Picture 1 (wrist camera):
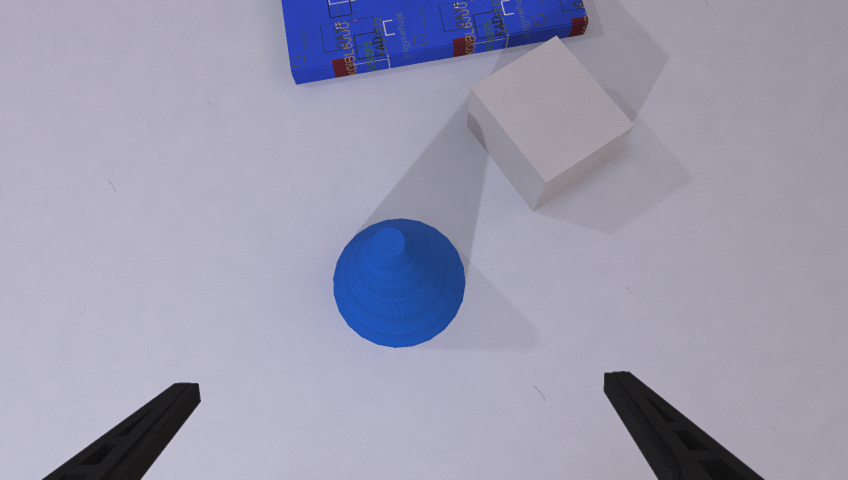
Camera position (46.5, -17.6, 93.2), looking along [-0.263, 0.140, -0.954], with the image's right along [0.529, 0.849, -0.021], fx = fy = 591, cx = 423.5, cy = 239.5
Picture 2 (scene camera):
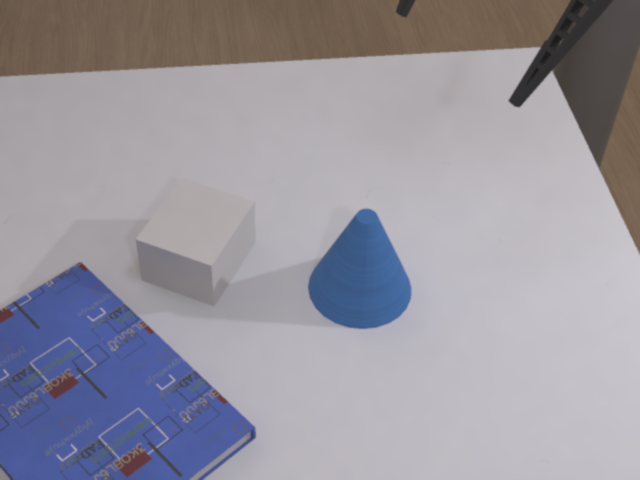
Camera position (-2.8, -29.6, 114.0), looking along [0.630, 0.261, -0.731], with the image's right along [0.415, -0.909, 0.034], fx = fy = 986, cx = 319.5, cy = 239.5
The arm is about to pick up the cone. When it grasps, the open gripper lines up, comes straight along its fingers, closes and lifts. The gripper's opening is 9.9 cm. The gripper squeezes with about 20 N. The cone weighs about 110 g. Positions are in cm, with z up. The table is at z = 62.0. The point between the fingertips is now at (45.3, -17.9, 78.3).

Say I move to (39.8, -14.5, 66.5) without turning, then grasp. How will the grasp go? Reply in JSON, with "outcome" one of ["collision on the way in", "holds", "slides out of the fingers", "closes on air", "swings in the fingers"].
{"outcome": "holds"}

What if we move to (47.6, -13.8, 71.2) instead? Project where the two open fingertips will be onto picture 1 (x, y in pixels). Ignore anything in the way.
(406, 396) and (682, 389)

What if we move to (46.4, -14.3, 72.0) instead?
(374, 371) and (657, 364)

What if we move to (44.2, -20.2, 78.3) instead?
(98, 402) and (501, 392)

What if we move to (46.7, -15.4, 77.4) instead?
(322, 386) and (704, 377)

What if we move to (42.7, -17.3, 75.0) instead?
(223, 313) and (540, 304)

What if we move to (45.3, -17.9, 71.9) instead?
(270, 401) and (554, 394)

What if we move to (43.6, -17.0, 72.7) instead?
(266, 342) and (552, 335)

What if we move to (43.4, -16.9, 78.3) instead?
(205, 307) and (591, 297)
